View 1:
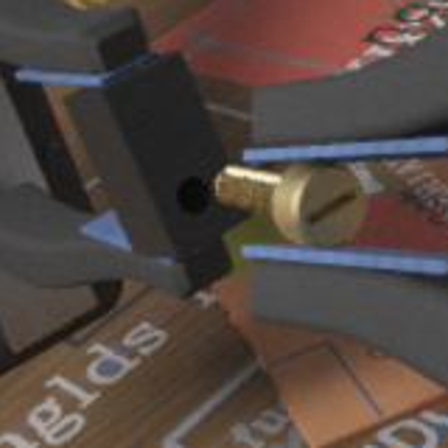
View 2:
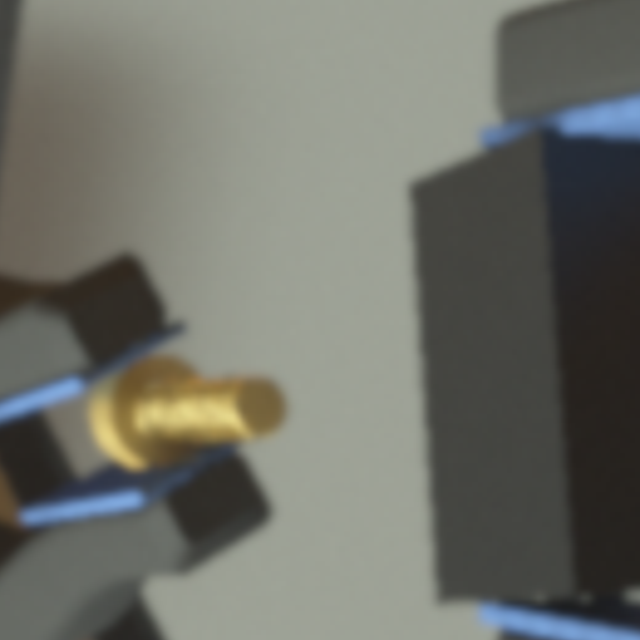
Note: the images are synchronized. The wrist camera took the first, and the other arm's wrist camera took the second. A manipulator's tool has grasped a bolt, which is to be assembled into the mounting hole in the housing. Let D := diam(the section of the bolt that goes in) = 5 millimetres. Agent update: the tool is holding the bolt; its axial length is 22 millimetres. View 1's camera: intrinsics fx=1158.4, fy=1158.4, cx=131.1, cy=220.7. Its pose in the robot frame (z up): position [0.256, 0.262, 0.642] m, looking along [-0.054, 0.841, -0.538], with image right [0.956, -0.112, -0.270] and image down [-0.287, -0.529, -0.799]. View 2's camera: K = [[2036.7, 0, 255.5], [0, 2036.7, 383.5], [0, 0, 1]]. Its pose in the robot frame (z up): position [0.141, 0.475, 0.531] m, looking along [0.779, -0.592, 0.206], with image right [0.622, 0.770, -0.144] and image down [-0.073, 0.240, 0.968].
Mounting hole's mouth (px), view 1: x=193, y=195
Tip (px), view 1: x=232, y=185
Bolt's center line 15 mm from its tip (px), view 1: x=296, y=199
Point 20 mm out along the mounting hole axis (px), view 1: x=262, y=195
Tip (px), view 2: x=260, y=407
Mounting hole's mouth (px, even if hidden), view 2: x=498, y=296
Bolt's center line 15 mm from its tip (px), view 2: x=175, y=409
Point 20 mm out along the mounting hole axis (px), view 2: x=357, y=340
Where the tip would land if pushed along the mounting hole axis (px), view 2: x=425, y=361
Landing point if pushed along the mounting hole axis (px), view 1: x=148, y=186
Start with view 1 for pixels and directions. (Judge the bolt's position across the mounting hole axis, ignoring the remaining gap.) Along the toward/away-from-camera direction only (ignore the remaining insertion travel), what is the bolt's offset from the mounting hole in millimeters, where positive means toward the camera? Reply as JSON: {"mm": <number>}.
{"mm": 7}
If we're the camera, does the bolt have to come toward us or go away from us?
away from us
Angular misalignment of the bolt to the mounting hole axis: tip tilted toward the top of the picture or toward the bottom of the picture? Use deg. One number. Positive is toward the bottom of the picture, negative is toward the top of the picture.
-7
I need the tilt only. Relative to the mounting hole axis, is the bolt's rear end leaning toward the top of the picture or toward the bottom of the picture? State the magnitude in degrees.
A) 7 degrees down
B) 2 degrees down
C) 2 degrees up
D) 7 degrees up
A
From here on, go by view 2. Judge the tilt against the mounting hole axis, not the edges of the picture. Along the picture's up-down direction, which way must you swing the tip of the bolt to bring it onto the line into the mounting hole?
Upward
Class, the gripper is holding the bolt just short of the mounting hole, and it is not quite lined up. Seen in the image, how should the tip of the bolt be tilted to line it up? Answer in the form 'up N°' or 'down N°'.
up 7°
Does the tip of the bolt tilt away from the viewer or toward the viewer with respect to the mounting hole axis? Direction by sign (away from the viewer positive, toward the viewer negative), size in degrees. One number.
1
